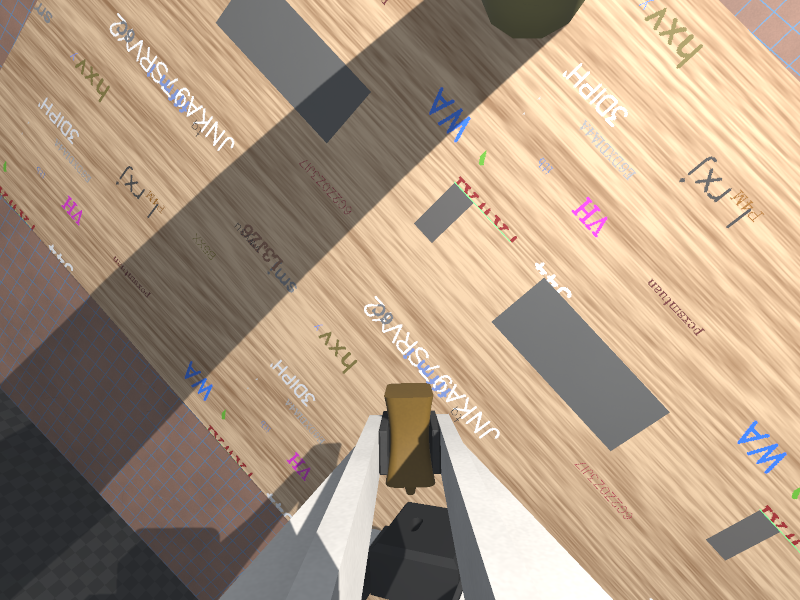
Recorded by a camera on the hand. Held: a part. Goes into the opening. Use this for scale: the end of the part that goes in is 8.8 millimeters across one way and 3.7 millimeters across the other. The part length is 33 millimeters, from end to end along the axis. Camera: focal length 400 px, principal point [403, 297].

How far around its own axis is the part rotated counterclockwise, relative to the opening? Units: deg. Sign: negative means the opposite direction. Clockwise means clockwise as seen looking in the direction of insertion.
21
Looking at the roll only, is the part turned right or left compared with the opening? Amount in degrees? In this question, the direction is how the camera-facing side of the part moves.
right, 21°
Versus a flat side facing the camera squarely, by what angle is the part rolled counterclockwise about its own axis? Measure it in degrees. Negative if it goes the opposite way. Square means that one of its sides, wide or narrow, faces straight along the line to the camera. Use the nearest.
0
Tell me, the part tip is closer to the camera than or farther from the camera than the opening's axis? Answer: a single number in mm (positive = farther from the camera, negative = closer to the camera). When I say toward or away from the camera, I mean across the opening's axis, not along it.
-12.0
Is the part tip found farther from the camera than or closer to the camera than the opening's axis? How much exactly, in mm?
closer, 12.0 mm
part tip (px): [410, 490]
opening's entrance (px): [415, 524]
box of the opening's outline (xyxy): [406, 517, 423, 531]
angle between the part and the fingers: 90°
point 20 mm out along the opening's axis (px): [413, 467]
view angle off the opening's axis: 62°
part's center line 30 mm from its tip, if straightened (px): [408, 398]
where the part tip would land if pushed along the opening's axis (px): [411, 544]
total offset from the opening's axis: 12.0 mm
